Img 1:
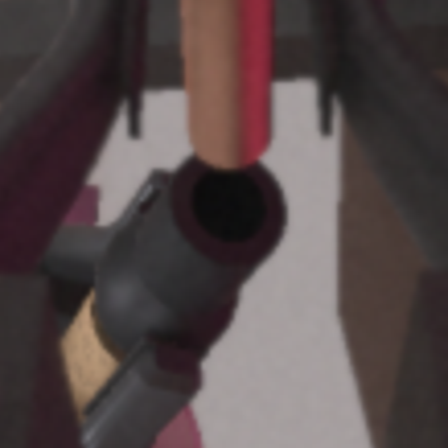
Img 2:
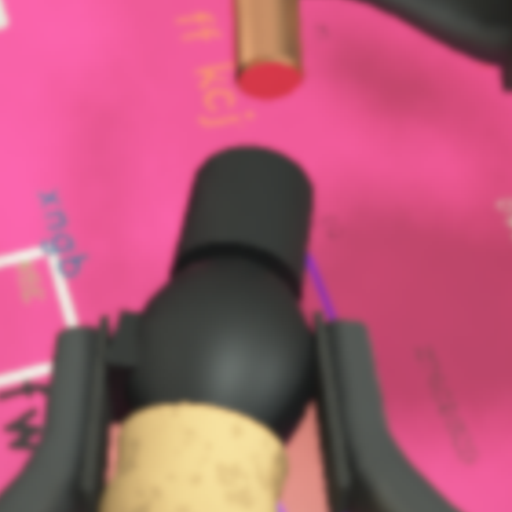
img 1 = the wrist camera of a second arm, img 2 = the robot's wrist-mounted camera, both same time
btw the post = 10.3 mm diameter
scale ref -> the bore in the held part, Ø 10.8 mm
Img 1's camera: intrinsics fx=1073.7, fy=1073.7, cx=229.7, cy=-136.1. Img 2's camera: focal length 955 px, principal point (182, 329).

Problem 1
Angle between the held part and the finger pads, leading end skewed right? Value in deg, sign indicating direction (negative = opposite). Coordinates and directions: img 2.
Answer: 10

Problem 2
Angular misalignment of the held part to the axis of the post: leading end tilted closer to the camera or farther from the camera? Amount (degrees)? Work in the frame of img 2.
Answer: 19° farther

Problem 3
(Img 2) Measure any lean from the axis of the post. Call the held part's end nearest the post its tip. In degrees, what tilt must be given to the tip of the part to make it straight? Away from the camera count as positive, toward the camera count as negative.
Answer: -19°

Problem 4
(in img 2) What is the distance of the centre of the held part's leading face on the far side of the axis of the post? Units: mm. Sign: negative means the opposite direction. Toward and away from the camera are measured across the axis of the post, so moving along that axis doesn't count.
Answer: -0.5

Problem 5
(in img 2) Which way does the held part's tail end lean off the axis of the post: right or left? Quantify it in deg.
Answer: 9° left

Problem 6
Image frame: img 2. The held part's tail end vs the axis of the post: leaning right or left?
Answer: Left
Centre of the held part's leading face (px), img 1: (229, 203)
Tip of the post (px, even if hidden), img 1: (230, 136)
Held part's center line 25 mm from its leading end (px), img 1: (178, 270)
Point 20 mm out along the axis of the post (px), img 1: (231, 230)
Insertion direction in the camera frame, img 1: [-0.01, -0.78, -0.62]
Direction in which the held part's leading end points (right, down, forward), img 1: [0.31, -0.63, -0.71]
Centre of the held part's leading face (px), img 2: (253, 193)
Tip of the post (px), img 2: (269, 81)
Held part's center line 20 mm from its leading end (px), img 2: (232, 299)
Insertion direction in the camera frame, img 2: [-0.01, -0.93, 0.38]
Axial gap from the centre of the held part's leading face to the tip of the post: 18.6 mm
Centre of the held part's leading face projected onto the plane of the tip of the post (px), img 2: (248, 81)
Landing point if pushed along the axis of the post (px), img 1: (227, 115)
